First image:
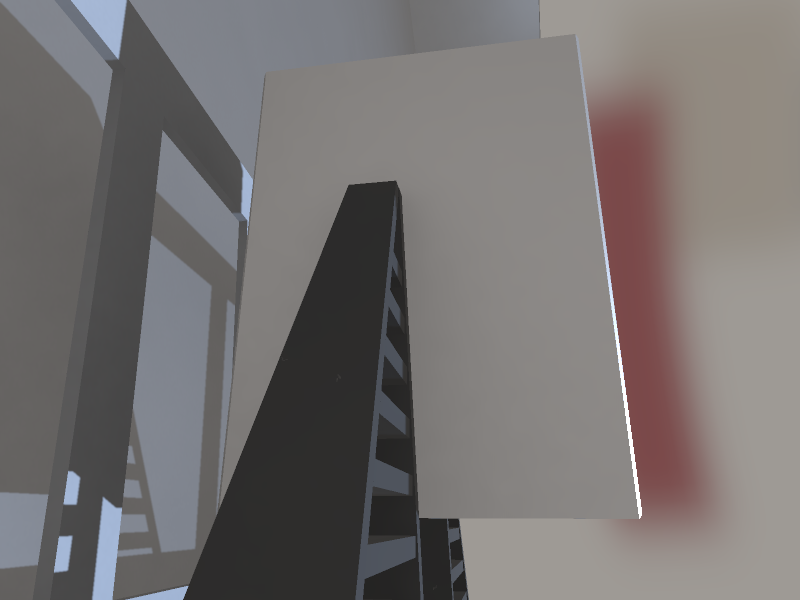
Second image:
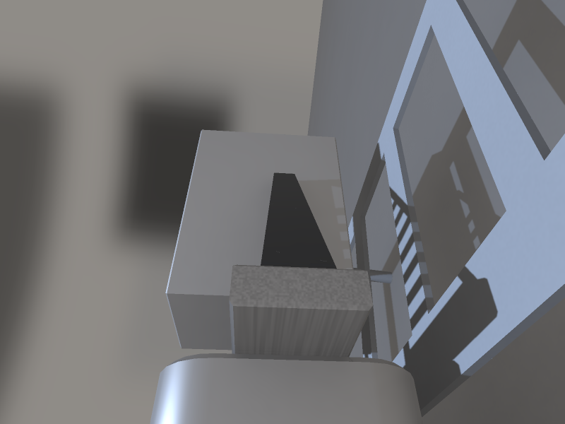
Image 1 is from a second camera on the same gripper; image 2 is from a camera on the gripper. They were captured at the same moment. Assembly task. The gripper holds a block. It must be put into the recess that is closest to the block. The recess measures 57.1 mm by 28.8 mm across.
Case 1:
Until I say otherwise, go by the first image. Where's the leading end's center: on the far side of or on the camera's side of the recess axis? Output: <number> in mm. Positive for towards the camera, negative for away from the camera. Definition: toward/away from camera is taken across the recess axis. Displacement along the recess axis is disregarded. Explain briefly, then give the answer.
The first image: leading end at (284, 302), recess at (199, 354)
The second image: leading end at (336, 237), recess at (379, 260)
Let g be the gap along the axis, d the offset away from the first image's camera, and s the offset downward in the first image
s ≈ -5.9 mm
In the first image it looks 11.5 mm out along the axis: 0.9 g + 0.43 d + 0.02 s = 11.5
In the second image it looks -5.0 mm across the axis (down is positive): -0.84 d + 0.55 s = -5.0
Solving: g = 11.9 mm, d = 2.1 mm
Final answer: -2.1
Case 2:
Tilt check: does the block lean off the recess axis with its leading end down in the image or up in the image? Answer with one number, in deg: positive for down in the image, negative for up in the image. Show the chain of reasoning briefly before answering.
Leading end at (284, 302)
30 mm back along its center line: (504, 290)
If it were straight, that would be at (502, 279)
The difference has a component of 11.4 px down in the image
At about 7.6 px/mm, that's 11.4 / 7.6 = 1.5 mm
Its tail end leans asin(1.5 / 30) = 3° that way, so its leading end points up in the image
Final answer: -3
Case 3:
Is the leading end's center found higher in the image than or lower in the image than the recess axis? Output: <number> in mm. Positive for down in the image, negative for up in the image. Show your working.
Leading end at (284, 302), recess at (199, 354)
Gap along the axis ≈ 11.8 mm
Pushed straight in, it lands at (202, 311)
Its miss has a component of 42.8 px up in the image
Scale that way ≈ 7.22 px/mm
Offset = 42.8 / 7.22 = 5.9 mm
Final answer: -5.9
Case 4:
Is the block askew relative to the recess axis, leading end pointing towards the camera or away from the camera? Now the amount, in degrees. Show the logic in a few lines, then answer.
Leading end at (284, 302)
30 mm back along its center line: (504, 290)
If it were straight, that would be at (502, 279)
The difference has a component of 0.9 px towards the camera
At about 0.57 px/mm, that's 0.9 / 0.57 = 1.6 mm
Its tail end leans asin(1.6 / 30) = 3° that way, so its leading end points away from the camera
Final answer: Away, 3°
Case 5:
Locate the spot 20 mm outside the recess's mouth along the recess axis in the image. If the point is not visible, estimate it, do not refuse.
(343, 340)
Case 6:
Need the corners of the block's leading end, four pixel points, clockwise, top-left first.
(263, 72), (323, 181), (303, 517), (214, 517)
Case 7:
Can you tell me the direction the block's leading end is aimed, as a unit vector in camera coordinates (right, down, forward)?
[-0.99, 0.06, 0.16]
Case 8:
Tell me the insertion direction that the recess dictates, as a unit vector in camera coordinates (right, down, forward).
[-0.99, 0.11, 0.11]
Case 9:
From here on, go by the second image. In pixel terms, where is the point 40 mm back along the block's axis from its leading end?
(193, 231)
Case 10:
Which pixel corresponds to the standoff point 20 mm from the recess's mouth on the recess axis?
(307, 251)
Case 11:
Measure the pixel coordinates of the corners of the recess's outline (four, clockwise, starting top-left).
(384, 152), (412, 335), (374, 385), (360, 216)
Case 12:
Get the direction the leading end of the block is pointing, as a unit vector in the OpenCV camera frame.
[1.00, 0.05, 0.05]
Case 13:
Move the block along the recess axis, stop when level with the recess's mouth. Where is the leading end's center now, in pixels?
(377, 242)
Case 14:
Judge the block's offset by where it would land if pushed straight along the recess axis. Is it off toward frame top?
Yes
